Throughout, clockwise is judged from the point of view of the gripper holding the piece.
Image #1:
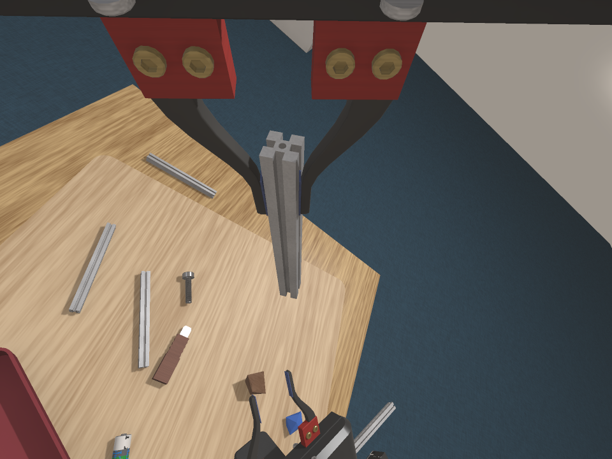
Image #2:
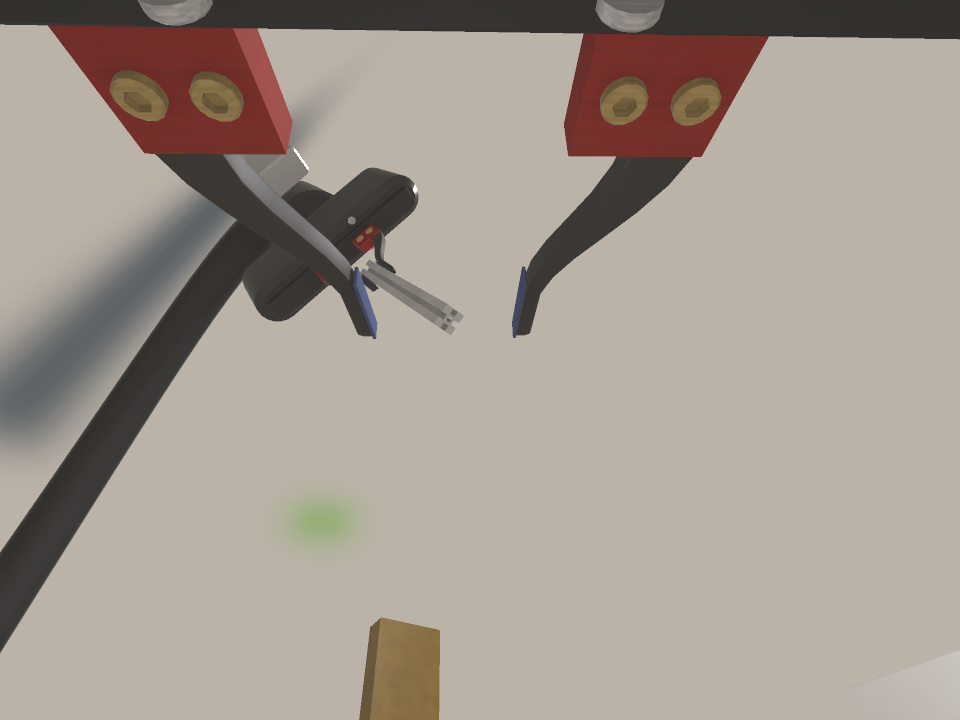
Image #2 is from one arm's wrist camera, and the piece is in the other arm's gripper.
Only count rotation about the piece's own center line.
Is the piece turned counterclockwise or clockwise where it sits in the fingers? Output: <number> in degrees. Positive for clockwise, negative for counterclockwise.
15
